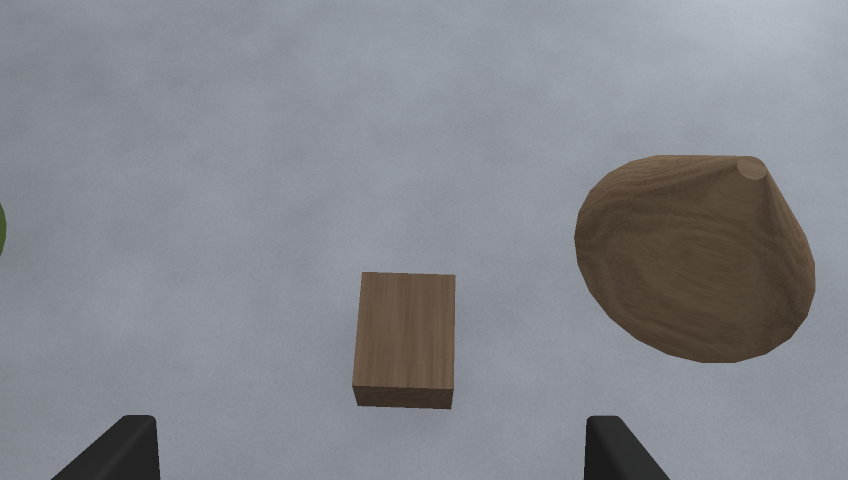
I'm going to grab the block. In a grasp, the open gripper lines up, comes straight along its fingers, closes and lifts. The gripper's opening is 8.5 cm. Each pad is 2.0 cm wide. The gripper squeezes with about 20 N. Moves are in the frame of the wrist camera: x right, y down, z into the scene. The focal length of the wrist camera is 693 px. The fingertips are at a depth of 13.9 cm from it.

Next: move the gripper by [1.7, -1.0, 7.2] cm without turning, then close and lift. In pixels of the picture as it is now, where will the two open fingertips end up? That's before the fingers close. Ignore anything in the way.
[307, 353] and [586, 354]

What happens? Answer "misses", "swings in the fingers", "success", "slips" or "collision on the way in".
success
